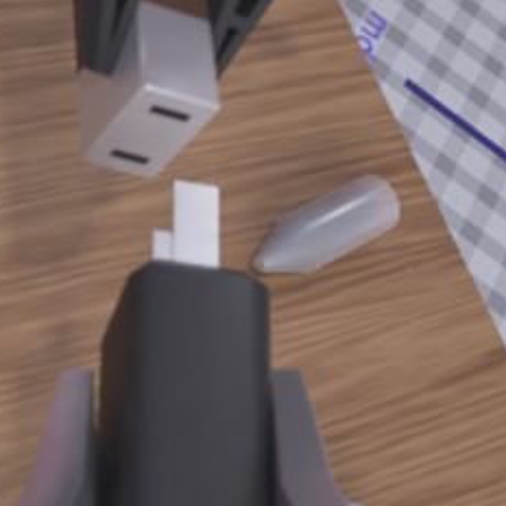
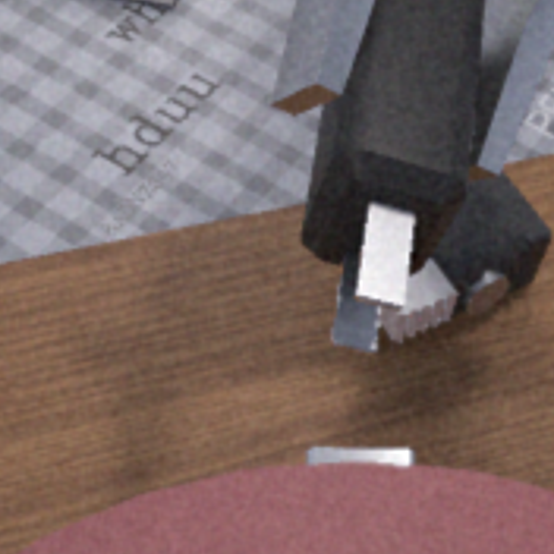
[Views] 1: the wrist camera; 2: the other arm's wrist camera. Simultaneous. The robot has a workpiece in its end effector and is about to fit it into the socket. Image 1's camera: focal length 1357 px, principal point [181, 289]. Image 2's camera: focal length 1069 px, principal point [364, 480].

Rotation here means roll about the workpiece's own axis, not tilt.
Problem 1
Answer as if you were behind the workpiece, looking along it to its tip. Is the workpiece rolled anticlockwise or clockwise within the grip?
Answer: clockwise
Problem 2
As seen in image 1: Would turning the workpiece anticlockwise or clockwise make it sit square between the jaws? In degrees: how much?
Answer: anticlockwise, 14 degrees
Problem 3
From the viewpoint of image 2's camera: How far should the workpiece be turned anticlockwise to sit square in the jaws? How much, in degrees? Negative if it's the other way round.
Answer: -14
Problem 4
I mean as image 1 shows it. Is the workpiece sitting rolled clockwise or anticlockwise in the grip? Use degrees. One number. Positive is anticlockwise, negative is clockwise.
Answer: -14
